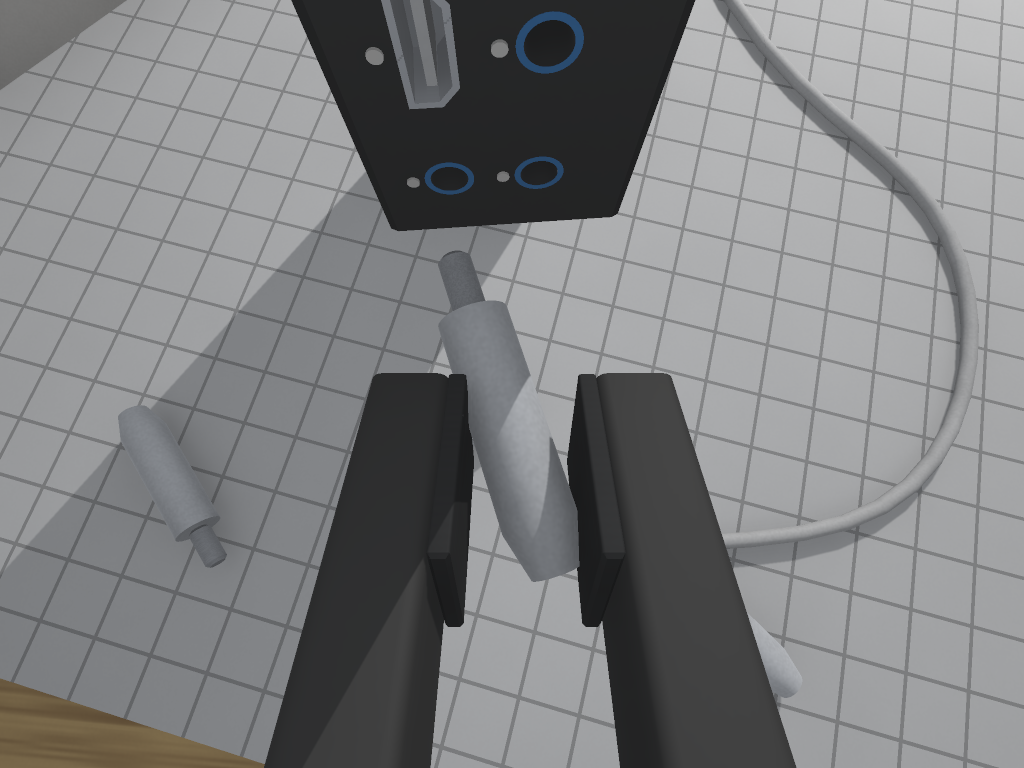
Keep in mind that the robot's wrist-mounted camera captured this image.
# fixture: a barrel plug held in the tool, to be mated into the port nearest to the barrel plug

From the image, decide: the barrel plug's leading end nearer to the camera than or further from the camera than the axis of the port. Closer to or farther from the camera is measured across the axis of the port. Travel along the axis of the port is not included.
Further

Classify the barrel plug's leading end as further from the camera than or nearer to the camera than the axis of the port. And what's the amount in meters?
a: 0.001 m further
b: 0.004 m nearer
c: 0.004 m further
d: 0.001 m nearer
c

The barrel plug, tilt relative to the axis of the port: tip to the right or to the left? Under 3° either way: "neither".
Left

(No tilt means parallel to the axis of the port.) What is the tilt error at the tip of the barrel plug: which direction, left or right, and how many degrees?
Left, 14°
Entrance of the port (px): (449, 179)
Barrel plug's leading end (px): (453, 257)
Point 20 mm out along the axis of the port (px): (455, 294)
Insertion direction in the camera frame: [-0.07, -0.97, 0.24]
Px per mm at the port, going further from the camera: 4.0
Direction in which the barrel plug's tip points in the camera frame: [-0.31, -0.93, 0.22]
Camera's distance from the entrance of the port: 8.7 cm
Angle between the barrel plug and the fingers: 36°
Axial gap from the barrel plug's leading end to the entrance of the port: 0.012 m
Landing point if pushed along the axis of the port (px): (449, 193)
